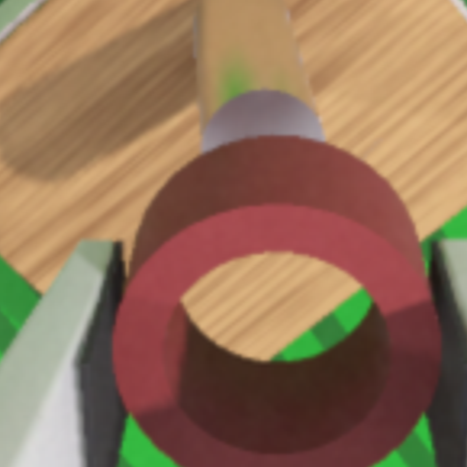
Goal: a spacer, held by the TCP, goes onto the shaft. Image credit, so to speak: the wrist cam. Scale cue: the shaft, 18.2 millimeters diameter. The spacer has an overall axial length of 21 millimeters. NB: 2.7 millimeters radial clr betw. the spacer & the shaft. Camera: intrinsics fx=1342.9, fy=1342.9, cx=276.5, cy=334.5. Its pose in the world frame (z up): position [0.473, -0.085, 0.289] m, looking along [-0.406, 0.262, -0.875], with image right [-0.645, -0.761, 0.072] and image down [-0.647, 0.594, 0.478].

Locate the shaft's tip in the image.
(263, 149)
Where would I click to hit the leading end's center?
(276, 272)
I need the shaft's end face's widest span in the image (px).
124 px
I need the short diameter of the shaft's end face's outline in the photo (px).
116 px
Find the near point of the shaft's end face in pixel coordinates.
(253, 90)
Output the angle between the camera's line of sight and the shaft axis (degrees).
21.1 degrees
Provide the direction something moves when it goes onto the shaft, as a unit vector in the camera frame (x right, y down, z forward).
[-0.07, -0.48, 0.88]
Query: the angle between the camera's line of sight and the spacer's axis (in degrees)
24.8 degrees
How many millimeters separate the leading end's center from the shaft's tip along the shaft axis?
43 mm
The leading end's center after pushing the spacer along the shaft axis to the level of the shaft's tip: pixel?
(255, 141)
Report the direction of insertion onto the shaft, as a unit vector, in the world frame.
[0.00, 0.00, -1.00]
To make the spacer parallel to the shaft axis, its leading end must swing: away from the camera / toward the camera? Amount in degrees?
Toward, 1.8 degrees
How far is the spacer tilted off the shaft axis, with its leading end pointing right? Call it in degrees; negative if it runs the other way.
3.8
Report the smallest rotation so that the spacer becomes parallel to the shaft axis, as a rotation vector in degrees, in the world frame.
[2, -4, 0]
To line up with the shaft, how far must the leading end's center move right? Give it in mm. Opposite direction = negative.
1
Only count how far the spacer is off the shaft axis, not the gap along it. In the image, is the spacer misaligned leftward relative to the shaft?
Yes
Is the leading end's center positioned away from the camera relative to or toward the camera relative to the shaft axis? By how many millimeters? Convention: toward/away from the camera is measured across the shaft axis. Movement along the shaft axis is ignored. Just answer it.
Toward, 1 mm
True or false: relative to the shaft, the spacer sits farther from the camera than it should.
False
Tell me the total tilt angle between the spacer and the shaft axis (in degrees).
4.2 degrees
